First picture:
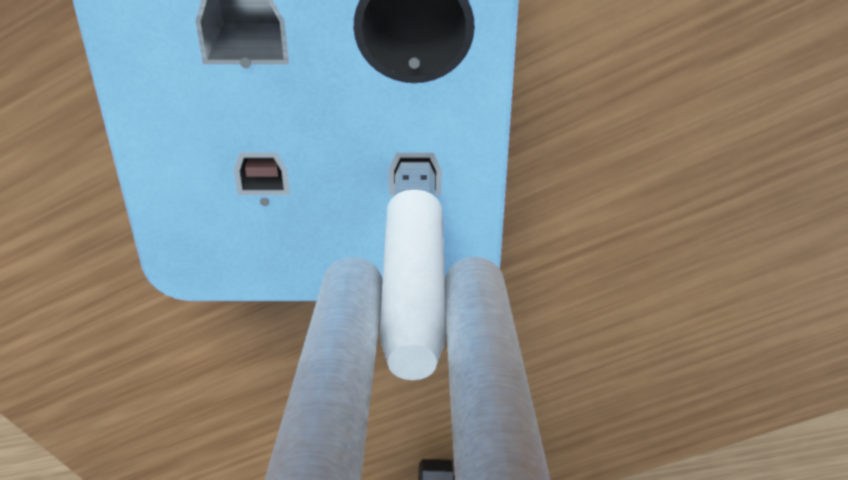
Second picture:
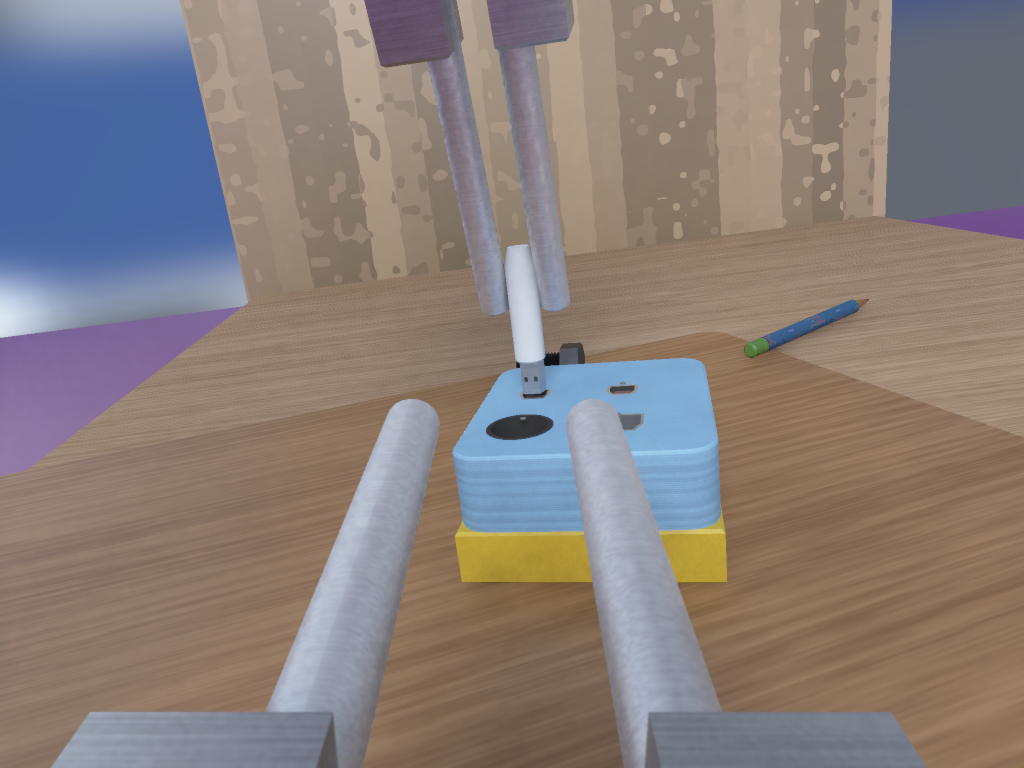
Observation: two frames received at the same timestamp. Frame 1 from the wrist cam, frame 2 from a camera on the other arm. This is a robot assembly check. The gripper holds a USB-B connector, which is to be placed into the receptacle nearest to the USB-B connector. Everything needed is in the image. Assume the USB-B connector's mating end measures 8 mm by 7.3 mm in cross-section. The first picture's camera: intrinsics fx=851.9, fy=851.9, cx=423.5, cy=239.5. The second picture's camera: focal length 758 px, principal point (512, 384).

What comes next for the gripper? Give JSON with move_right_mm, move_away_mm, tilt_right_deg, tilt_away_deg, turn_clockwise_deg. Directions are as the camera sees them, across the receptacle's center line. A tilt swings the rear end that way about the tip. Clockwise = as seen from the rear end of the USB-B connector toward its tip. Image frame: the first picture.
{"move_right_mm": 0.0, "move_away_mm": -0.1, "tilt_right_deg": 0, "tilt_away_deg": 0, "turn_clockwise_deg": 0}
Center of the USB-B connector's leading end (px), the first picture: (415, 177)
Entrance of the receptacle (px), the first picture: (415, 173)
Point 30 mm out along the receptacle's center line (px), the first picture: (413, 267)
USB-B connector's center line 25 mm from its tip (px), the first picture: (413, 254)
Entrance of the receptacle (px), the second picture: (534, 394)
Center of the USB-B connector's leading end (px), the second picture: (534, 391)
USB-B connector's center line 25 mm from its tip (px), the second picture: (526, 323)
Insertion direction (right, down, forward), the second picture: [0.12, 0.95, 0.30]
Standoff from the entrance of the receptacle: 1.2 mm
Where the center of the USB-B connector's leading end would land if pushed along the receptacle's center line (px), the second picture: (534, 394)
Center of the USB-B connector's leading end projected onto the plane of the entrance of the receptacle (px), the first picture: (415, 174)
